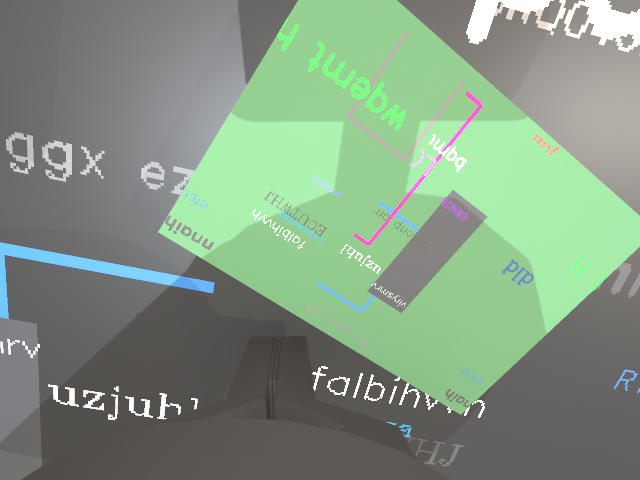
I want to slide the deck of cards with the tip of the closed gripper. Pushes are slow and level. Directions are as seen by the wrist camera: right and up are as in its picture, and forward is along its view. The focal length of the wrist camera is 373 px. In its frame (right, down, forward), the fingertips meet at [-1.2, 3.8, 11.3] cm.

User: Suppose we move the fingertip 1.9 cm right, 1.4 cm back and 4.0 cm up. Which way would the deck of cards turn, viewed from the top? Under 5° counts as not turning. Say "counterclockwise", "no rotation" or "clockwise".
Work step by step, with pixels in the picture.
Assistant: The push goes from [279, 366] to [346, 234].
In the picture, it goes mostly up.
The center of mass is at [401, 219].
The push's line passes left of the center of mass.
Pushing up, left of the center of mass, turns it clockwise.
Answer: clockwise
